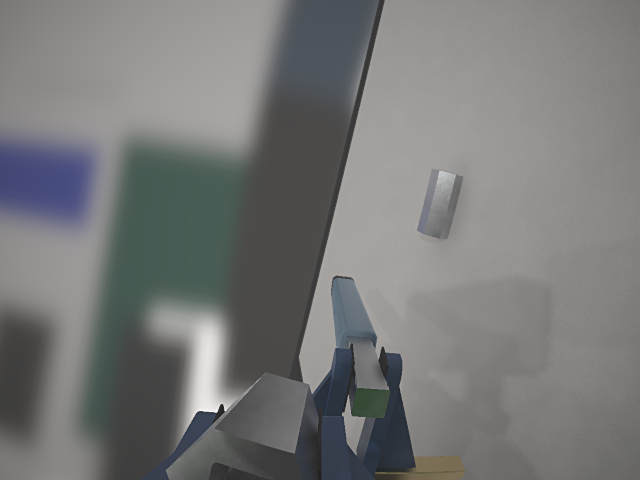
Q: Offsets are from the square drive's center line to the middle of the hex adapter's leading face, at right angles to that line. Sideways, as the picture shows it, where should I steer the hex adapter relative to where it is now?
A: Further right
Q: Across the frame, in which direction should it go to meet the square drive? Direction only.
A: right
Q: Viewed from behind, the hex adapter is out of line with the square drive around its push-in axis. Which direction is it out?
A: Clockwise
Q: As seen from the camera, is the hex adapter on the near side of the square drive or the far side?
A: far
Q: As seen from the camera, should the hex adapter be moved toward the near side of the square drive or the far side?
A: near
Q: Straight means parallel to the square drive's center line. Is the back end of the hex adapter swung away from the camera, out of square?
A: No
